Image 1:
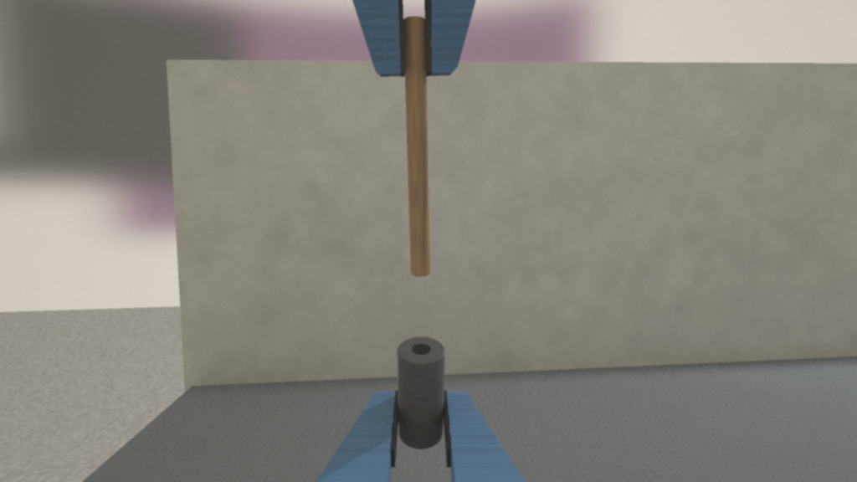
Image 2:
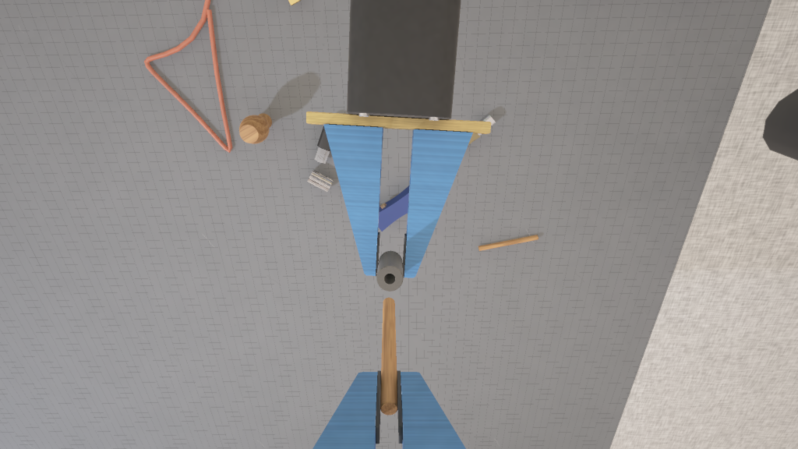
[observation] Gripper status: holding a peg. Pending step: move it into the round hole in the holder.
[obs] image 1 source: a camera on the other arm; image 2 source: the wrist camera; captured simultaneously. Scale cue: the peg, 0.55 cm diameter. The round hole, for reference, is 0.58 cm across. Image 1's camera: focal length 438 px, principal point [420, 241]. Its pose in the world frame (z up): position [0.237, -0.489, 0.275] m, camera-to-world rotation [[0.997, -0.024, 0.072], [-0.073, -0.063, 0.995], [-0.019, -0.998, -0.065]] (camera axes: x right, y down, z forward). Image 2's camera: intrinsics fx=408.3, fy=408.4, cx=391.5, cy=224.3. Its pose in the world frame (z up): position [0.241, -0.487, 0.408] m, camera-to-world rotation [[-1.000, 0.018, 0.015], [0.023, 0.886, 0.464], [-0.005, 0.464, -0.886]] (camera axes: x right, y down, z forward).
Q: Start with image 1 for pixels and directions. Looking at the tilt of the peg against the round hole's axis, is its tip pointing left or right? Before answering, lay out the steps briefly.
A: Tip at [420, 273]
50 mm back along its center line: [416, 86]
If it were straight, that would be at [421, 85]
The difference has a component of 5.4 px left
At about 4.02 px/mm, that's 5.4 / 4.02 = 1.3 mm
Its back end leans asin(1.3 / 50) = 1° that way, so its tip points right
Final answer: right

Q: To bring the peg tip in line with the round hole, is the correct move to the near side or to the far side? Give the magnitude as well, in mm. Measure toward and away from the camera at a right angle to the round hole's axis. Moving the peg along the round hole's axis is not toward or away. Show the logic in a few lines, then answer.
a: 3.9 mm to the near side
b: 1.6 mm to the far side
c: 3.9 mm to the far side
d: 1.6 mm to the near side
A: Image 1: tip at [420, 273], round hole at [421, 349]
Image 2: tip at [388, 302], round hole at [389, 278]
Let g be the gap along the axis, d the offset away from image 1's camera, and s the offset to the right in image 1
s ≈ -0.2 mm
In image 1 it looks 20.5 mm out along the axis: 0.83 g + 0.56 d = 20.5
In image 2 it looks 10.8 mm out along the axis: 0.32 g + 0.95 d - 0.01 s = 10.8
Solving: g = 22.0 mm, d = 3.9 mm
Final answer: a

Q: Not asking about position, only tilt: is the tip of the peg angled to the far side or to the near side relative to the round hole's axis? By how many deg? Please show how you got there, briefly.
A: If it were straight, the peg would be seen about 65° from end-on
It's seen about 73° from end-on
Its back end leans 73 - 65 = 8° to the far side, so its tip points to the near side
Final answer: 8 deg to the near side

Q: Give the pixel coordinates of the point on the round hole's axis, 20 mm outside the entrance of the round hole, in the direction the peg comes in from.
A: [421, 286]

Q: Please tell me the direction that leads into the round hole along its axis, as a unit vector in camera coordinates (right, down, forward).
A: [0.00, 0.94, 0.35]

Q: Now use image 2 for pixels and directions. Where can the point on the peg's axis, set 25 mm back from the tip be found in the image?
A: [388, 333]

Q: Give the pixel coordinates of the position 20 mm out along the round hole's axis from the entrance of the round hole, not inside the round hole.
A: [389, 292]

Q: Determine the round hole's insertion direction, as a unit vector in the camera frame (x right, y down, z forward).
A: [0.01, -0.19, 0.98]

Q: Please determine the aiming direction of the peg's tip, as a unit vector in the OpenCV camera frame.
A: [-0.01, -0.32, 0.95]

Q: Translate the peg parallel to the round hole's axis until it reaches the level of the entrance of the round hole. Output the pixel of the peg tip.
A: [389, 286]

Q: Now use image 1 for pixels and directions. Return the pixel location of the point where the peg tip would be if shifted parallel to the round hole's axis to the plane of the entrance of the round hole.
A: [420, 341]

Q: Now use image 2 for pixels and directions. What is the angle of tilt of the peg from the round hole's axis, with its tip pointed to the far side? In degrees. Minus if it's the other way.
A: -8

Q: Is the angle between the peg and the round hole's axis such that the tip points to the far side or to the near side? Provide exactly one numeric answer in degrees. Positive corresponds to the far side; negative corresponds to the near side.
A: -8
